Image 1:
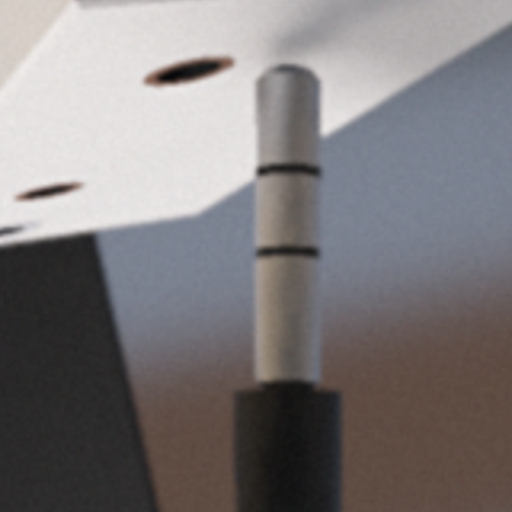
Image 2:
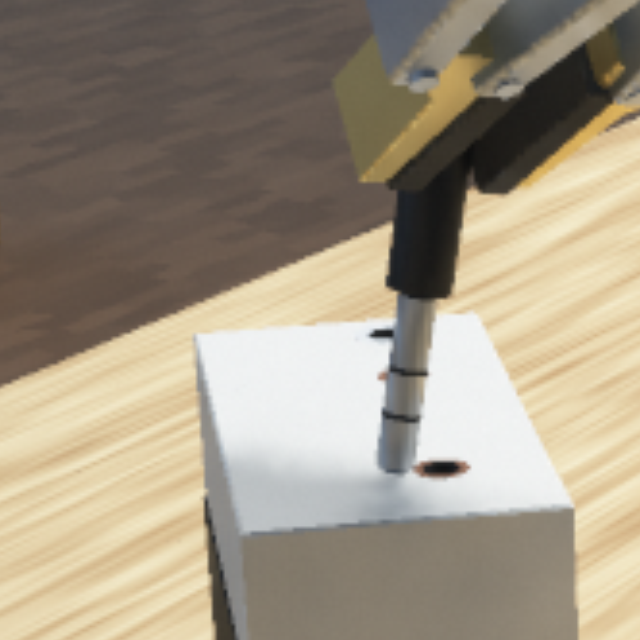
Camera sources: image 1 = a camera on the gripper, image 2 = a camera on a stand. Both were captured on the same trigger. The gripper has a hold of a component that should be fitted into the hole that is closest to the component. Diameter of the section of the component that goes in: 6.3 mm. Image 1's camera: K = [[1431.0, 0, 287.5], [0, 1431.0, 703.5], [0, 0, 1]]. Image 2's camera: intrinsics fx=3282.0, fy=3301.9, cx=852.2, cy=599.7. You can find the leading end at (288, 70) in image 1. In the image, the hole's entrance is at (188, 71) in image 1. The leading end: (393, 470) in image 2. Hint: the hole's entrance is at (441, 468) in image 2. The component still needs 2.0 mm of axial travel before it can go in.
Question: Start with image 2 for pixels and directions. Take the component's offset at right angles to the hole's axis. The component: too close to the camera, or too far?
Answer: Too close
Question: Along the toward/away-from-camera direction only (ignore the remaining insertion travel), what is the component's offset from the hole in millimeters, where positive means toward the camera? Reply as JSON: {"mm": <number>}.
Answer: {"mm": 5.2}
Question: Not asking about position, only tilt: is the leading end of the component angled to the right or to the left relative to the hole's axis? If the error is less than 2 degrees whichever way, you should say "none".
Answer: left
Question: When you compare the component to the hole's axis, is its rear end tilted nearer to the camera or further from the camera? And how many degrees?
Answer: 6 degrees further
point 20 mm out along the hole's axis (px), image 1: (233, 283)
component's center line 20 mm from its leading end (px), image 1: (288, 286)
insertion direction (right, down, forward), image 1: [-0.21, -0.96, -0.19]
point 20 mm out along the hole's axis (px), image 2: (435, 352)
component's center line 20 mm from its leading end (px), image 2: (410, 350)
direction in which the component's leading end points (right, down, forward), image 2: [-0.17, 0.95, 0.26]
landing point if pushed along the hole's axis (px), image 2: (394, 482)
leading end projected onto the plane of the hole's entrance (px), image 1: (283, 48)
